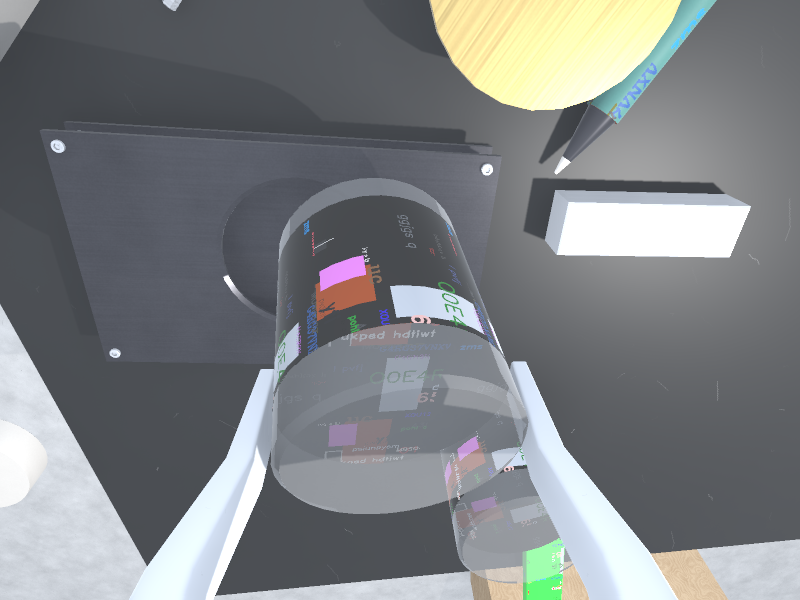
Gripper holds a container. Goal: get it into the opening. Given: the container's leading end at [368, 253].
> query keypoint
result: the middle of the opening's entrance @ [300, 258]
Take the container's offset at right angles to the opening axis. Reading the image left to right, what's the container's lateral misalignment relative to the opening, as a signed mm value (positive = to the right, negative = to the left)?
+27 mm
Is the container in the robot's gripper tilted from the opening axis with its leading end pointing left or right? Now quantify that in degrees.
8 degrees left
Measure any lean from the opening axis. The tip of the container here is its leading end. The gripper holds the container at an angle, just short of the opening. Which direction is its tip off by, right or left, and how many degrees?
Left, 8 degrees
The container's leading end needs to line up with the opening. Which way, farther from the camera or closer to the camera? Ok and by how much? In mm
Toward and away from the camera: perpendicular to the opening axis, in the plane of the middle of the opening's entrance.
22 mm farther
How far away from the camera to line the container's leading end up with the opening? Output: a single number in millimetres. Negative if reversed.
22
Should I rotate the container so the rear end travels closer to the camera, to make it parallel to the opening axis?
yes
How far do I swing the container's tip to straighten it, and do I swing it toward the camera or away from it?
13°, away from the camera
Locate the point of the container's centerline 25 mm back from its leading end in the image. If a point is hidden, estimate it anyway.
[376, 298]
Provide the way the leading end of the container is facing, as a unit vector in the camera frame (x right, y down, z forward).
[-0.15, -0.69, 0.71]
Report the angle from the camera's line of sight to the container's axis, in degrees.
39
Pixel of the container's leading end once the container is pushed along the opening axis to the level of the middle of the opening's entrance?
[368, 221]
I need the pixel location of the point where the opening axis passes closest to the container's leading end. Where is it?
[290, 293]
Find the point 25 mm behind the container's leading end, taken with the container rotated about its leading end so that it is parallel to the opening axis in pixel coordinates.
[368, 284]
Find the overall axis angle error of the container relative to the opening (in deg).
15
